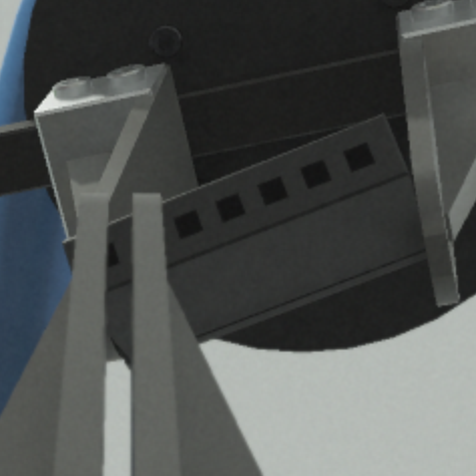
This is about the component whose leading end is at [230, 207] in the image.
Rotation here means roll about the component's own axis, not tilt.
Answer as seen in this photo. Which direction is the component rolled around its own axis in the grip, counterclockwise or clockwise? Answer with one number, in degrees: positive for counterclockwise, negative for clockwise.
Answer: 12
